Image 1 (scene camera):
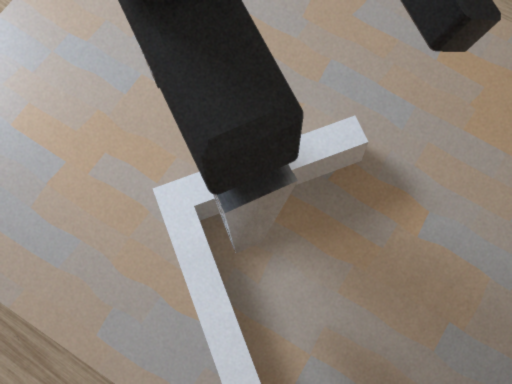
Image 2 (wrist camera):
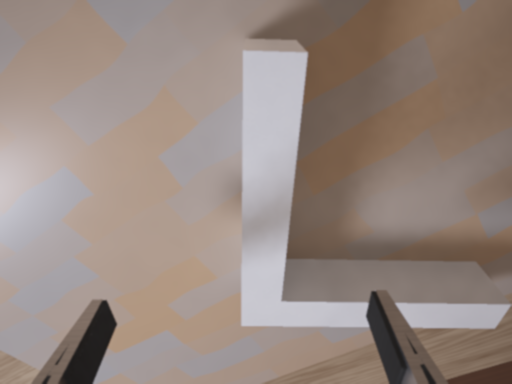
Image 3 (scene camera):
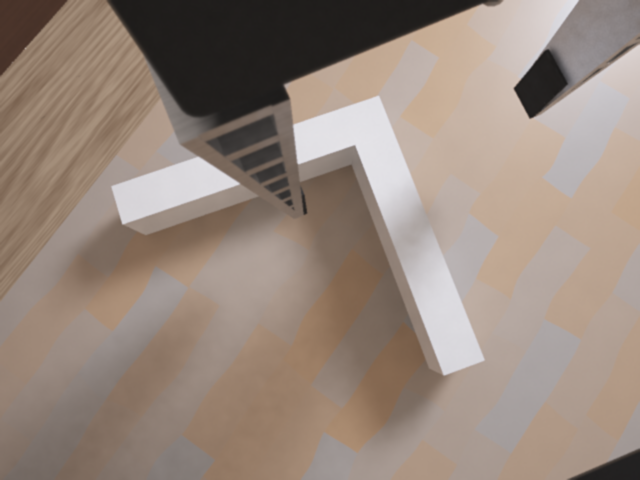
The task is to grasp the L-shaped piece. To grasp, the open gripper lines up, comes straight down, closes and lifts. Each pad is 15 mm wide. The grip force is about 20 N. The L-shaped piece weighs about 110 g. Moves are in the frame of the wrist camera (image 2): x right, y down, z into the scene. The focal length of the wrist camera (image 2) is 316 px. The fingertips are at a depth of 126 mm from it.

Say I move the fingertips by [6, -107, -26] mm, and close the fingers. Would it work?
No
